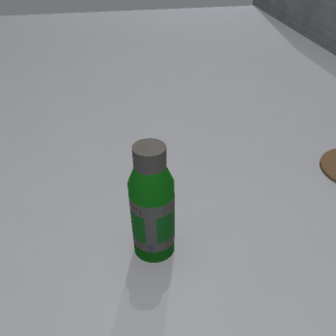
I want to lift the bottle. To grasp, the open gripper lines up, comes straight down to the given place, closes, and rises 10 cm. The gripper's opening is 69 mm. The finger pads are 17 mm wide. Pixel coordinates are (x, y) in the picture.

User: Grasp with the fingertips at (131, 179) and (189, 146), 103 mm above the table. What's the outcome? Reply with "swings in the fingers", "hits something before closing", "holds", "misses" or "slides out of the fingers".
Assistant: holds
